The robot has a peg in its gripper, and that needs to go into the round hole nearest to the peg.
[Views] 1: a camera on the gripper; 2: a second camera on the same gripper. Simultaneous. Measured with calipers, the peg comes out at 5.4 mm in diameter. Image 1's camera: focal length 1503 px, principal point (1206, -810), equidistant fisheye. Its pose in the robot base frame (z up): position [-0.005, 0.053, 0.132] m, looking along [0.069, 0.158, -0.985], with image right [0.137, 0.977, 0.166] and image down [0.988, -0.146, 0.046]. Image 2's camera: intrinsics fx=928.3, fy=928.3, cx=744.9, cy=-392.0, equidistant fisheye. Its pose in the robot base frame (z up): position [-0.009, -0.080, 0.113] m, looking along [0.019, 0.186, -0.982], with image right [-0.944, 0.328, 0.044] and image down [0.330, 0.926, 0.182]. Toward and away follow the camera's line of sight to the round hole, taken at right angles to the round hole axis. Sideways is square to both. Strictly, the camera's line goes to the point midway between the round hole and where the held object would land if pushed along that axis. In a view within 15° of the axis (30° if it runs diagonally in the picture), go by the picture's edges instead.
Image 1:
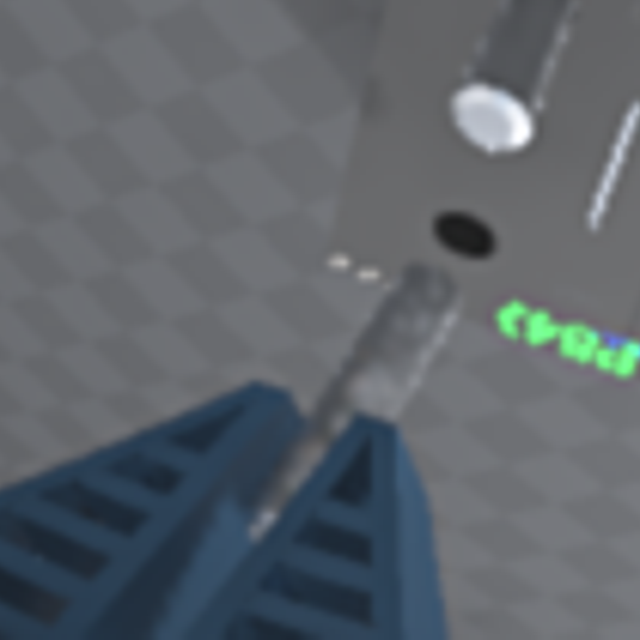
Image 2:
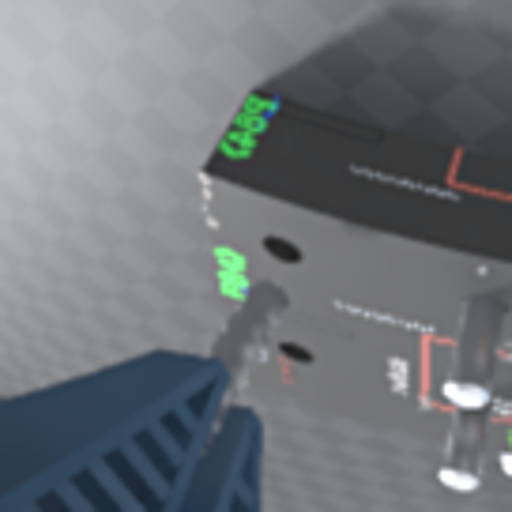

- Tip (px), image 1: (435, 281)
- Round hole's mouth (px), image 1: (464, 235)
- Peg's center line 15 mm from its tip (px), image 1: (360, 403)
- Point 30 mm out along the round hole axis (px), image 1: (371, 491)
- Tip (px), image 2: (272, 291)
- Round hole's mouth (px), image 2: (282, 250)
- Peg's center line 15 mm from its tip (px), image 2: (226, 367)
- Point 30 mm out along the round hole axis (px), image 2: (205, 422)
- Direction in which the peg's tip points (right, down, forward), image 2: [-0.02, -0.04, 1.00]
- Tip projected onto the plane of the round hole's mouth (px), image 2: (290, 249)
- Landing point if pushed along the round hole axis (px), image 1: (458, 222)
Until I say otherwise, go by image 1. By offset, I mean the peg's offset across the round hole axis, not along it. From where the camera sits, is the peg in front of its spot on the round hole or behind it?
in front
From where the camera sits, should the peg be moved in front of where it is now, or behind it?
behind
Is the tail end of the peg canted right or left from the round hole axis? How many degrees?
Left, 7.6 degrees
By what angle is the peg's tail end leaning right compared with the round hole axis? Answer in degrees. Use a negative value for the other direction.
-7.6
